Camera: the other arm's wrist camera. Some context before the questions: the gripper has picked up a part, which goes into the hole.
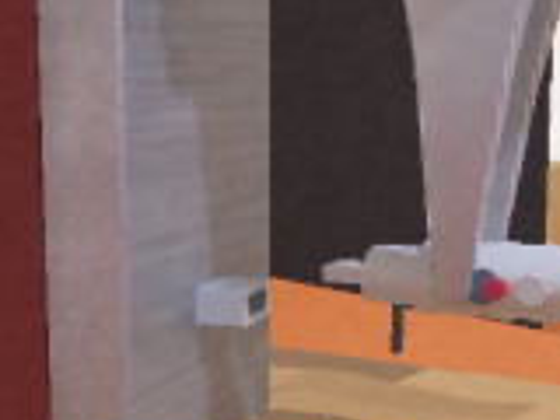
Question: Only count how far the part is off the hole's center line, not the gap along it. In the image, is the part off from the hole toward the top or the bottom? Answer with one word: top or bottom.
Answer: top
